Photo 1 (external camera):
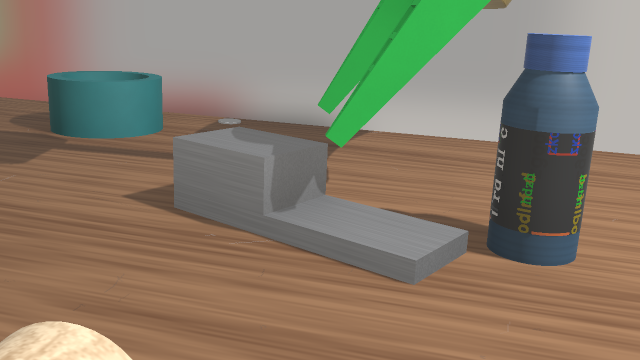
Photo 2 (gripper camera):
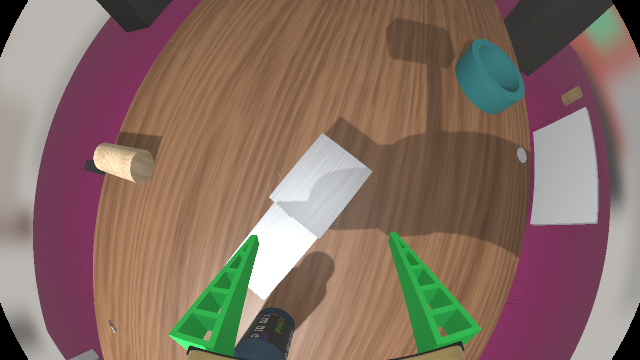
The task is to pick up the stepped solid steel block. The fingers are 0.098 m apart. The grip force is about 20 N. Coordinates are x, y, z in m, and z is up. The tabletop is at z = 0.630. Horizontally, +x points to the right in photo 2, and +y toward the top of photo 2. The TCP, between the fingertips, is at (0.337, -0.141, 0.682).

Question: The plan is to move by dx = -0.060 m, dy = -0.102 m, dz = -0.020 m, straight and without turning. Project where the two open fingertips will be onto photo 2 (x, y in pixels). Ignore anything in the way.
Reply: (212, 330) and (310, 342)

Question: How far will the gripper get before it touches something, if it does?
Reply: All the way

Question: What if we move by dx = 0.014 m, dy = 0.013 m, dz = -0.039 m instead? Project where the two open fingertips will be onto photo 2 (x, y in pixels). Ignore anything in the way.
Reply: (285, 221) and (390, 218)

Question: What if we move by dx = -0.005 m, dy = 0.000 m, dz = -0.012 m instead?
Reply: (257, 237) and (379, 235)

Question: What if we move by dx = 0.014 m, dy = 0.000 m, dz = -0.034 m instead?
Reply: (284, 235) and (392, 232)

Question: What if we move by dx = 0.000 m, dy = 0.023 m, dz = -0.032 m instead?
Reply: (268, 209) and (378, 207)
